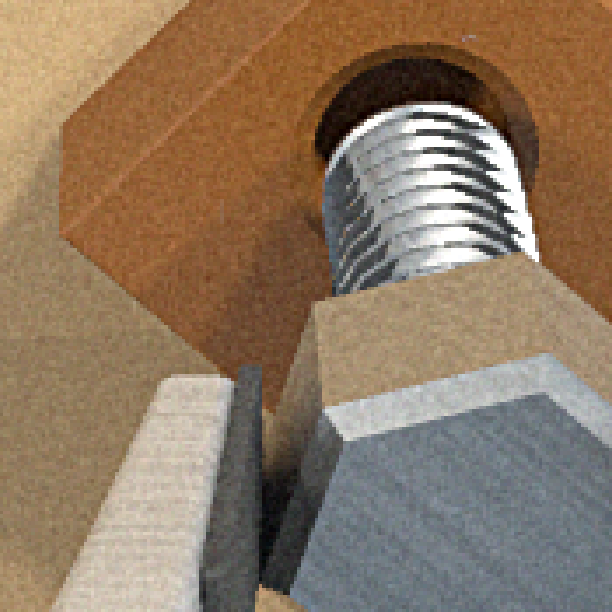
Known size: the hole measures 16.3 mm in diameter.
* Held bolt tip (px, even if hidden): (420, 182)
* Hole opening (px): (415, 160)
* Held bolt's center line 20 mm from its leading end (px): (445, 332)
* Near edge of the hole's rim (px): (387, 71)
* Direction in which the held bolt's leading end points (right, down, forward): [-0.14, -0.44, 0.89]
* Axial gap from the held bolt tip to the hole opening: 4.3 mm
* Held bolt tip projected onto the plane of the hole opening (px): (413, 161)
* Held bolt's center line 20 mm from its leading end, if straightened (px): (455, 295)
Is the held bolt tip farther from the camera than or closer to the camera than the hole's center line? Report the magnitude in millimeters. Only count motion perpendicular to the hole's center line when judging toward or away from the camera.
0.1 mm farther
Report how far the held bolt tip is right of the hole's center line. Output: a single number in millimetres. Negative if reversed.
-0.2
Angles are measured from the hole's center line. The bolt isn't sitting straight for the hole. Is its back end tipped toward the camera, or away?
Away
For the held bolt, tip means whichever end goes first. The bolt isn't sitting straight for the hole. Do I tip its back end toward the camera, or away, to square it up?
Toward
